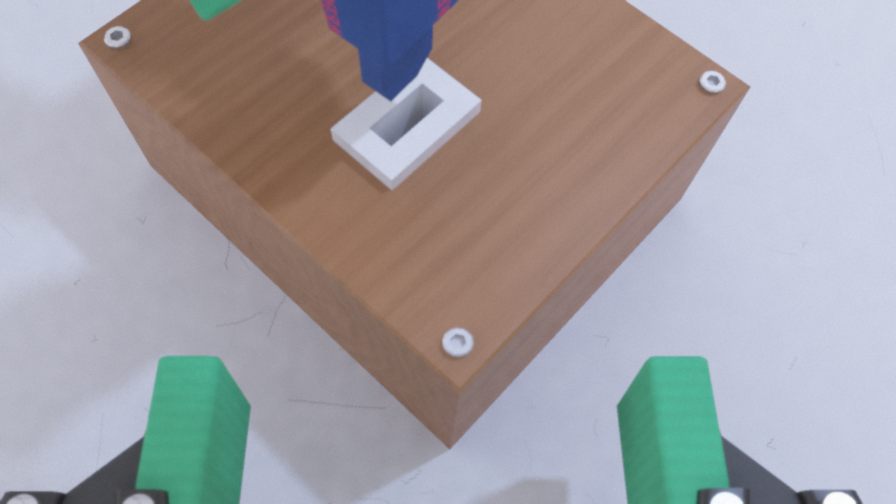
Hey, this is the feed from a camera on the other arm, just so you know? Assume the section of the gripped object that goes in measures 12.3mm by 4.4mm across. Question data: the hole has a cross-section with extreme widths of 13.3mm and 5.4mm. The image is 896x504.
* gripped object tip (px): [398, 85]
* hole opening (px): [407, 114]
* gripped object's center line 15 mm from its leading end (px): [395, 25]
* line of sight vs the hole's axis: 34.7°
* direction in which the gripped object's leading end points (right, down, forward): [-0.02, 0.40, 0.92]
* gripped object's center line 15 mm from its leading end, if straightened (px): [396, 23]
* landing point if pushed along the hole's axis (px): [399, 107]

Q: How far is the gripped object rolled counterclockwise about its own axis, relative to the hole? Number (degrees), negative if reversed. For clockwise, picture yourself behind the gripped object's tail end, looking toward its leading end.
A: 3.9

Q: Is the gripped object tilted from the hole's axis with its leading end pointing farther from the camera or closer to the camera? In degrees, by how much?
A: farther, 1.2°

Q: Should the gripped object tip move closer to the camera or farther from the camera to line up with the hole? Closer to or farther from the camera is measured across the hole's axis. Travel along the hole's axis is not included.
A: closer

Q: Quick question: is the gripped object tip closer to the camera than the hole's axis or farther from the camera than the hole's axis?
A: farther
